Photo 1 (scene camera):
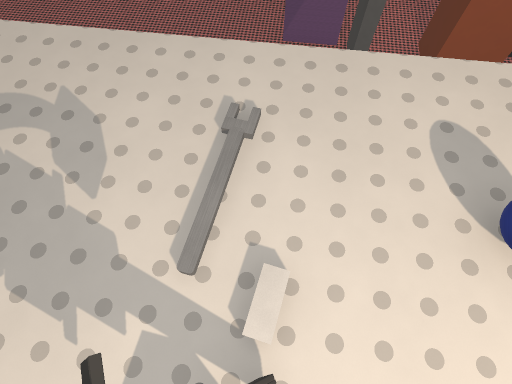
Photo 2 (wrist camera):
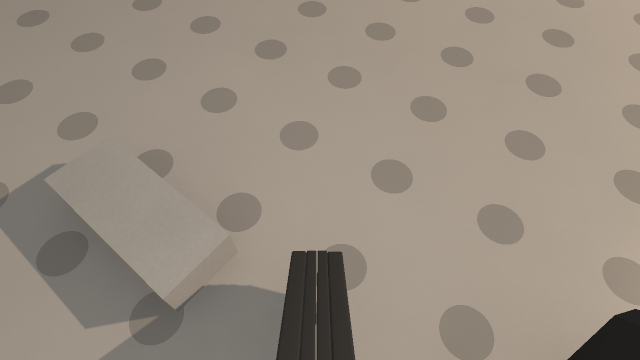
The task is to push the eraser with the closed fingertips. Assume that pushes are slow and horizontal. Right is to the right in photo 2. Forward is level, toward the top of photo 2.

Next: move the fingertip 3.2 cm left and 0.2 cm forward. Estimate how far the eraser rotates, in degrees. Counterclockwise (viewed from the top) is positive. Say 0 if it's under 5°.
-10
